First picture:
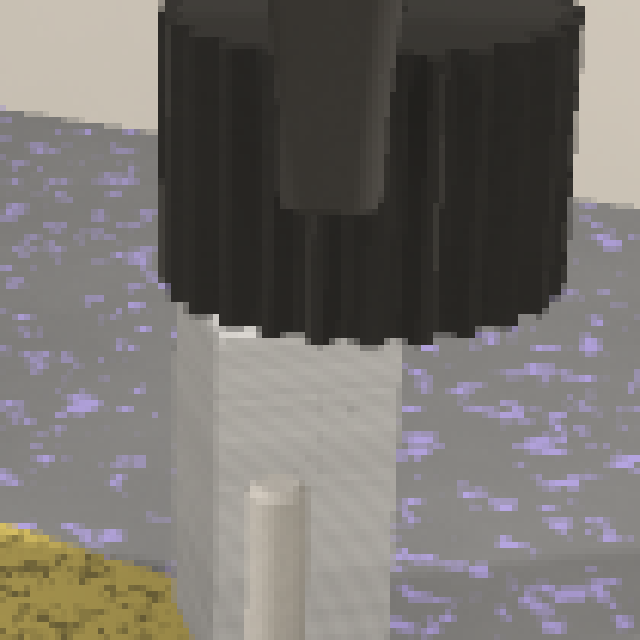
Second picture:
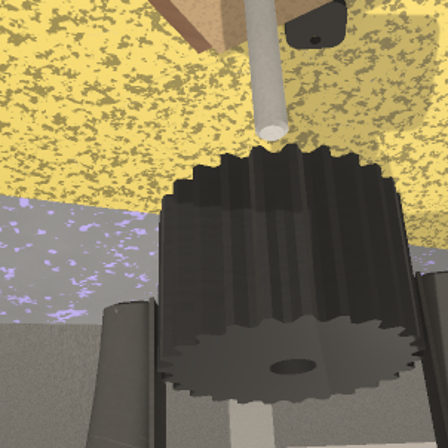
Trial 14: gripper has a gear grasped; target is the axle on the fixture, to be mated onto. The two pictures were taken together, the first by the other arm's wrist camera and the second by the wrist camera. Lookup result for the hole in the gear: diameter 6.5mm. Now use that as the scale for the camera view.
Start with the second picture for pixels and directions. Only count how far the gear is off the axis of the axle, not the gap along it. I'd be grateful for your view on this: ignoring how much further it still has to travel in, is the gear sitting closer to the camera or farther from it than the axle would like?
closer

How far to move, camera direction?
7 mm away from the camera.

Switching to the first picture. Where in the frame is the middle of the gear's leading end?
x=360, y=277

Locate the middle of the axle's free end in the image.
x=278, y=483

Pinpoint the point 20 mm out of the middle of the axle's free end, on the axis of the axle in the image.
x=283, y=280

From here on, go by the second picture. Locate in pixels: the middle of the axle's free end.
x=272, y=133

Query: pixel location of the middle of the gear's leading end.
x=281, y=215

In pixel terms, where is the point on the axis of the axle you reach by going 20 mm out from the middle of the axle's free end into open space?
x=281, y=233

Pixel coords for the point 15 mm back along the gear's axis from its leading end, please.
x=288, y=306

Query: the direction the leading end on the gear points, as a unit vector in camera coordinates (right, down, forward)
[-0.08, -0.89, 0.44]

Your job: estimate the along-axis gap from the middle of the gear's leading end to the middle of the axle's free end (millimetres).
21

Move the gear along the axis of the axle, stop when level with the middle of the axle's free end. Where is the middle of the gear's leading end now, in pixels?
x=270, y=106

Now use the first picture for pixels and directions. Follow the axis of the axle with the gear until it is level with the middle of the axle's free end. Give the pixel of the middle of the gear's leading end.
x=352, y=491

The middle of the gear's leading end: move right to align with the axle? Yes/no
no

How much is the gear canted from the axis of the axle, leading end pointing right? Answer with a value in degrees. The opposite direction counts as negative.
0
